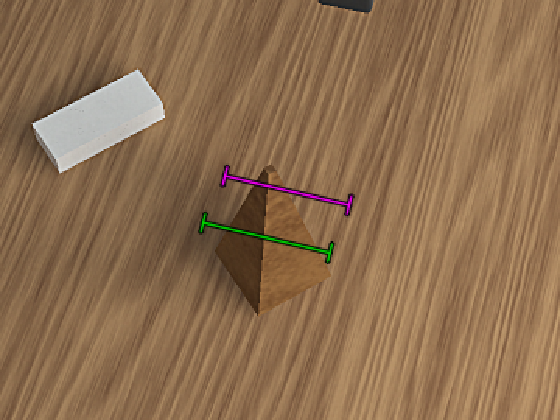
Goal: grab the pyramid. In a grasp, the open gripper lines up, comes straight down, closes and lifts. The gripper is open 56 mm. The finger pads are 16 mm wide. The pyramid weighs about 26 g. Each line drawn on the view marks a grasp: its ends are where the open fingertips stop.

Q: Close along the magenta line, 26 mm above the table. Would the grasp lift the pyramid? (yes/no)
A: no
